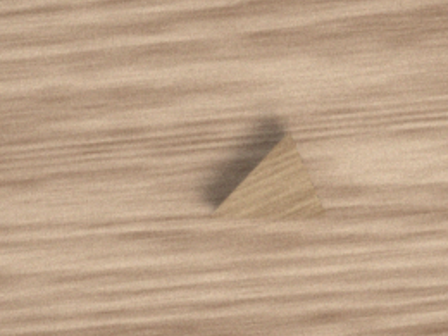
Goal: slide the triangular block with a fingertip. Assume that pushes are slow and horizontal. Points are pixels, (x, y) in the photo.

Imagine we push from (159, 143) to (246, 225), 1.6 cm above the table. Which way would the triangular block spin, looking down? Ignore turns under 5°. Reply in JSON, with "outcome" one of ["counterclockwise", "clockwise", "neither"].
{"outcome": "counterclockwise"}
